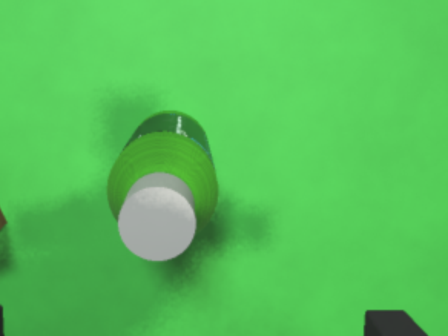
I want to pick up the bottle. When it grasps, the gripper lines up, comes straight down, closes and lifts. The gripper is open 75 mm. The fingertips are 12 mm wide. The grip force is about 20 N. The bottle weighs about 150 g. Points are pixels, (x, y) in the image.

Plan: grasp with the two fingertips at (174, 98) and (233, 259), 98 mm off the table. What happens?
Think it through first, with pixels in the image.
Way in: clear.
The fingers overlap it by 31 mm from their tips.
They meet a corner or a slope.
That's too steep for friction to hold.
Answer: It slips out of the fingers as they lift.
